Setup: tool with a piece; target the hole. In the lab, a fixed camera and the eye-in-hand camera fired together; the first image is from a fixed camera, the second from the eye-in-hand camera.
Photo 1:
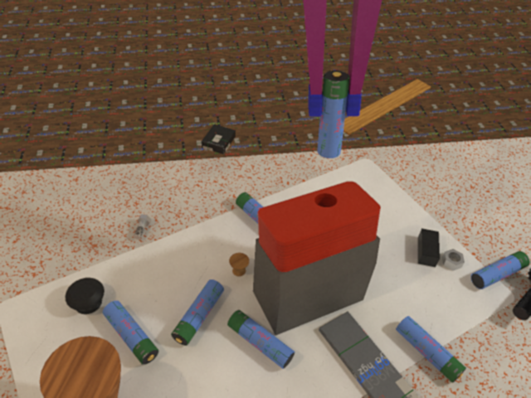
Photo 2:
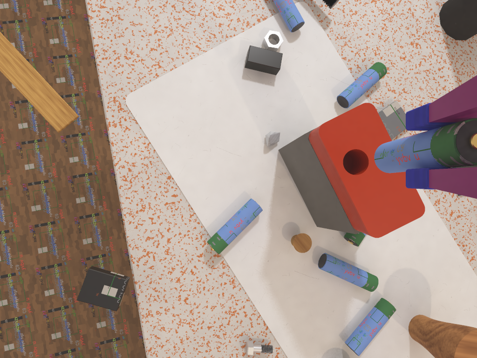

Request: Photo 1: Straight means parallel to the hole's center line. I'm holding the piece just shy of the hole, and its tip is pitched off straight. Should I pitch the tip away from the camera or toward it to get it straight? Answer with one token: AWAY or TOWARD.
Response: TOWARD

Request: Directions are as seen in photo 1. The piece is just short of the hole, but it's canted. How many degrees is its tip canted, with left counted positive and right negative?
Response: +2°

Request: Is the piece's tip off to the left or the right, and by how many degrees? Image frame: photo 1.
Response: The left, 2°

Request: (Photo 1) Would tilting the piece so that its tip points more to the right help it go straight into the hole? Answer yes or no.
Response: yes

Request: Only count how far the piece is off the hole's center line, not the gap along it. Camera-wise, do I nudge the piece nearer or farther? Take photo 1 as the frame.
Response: farther

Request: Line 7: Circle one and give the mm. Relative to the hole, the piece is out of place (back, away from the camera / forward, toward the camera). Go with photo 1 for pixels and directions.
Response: Forward, toward the camera, 1 mm
